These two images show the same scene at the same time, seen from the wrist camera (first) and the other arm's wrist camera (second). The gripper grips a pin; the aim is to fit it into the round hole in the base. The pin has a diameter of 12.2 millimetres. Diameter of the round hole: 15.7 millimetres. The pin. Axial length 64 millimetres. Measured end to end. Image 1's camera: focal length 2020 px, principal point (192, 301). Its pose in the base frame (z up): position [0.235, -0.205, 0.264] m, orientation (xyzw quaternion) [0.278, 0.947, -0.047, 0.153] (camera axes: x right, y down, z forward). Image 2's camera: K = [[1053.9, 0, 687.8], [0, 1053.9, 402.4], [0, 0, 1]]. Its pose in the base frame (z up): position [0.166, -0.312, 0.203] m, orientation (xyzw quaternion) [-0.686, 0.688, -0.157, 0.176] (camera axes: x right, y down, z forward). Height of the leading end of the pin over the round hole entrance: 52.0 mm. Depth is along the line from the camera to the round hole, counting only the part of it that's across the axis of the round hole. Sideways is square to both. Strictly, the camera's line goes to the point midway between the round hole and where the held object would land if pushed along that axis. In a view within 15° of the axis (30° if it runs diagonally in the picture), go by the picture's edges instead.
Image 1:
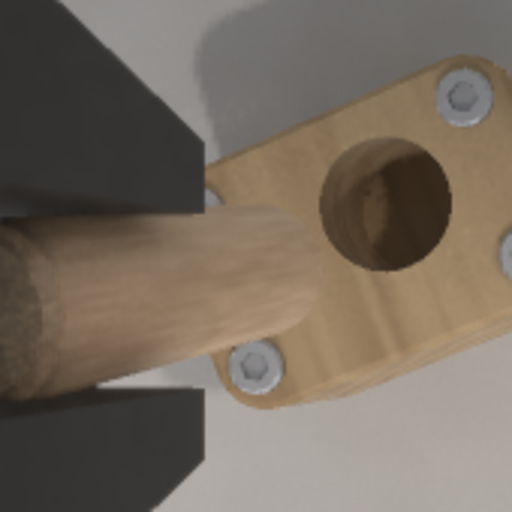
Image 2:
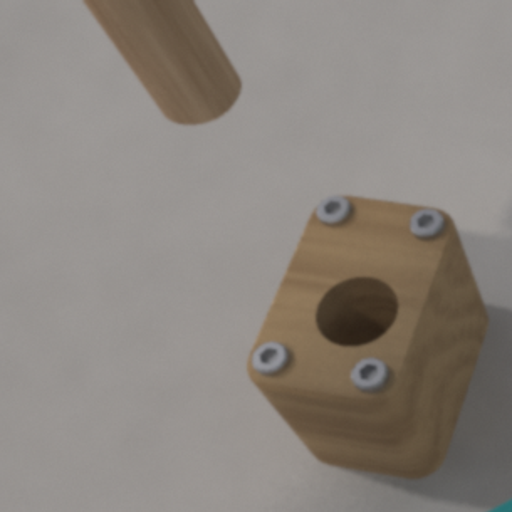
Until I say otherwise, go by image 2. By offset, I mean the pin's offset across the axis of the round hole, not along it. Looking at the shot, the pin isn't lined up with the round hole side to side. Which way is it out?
Left
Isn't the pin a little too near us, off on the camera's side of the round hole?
No
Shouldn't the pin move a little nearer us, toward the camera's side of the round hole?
Yes
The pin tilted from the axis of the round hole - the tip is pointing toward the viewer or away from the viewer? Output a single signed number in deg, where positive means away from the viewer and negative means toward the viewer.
-3
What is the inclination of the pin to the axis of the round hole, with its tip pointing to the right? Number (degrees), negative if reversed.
2
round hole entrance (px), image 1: (384, 204)
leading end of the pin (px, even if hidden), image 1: (261, 269)
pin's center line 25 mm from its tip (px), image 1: (172, 284)
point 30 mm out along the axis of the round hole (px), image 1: (318, 189)
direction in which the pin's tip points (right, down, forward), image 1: [0.31, -0.06, 0.95]
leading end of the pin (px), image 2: (204, 99)
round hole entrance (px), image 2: (357, 311)
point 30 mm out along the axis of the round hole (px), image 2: (301, 213)
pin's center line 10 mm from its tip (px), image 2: (170, 46)
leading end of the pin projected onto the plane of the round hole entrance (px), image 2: (321, 292)
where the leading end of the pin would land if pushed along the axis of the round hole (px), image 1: (388, 278)
